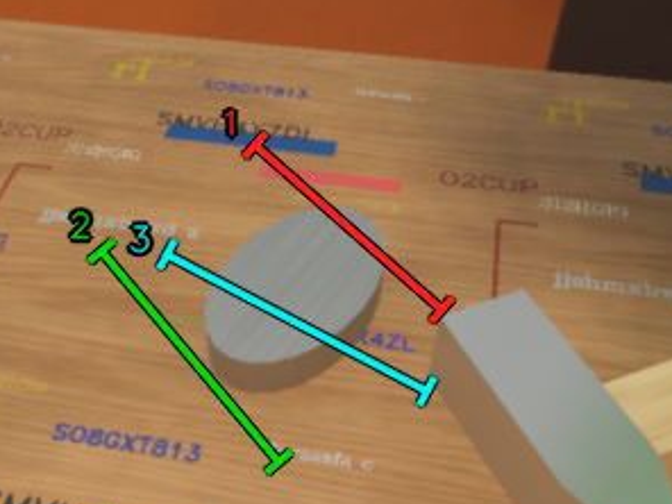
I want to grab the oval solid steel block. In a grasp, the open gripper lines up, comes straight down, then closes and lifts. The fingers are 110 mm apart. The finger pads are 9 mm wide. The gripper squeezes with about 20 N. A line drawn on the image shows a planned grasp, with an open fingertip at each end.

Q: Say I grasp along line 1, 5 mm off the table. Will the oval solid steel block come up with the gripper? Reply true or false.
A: false
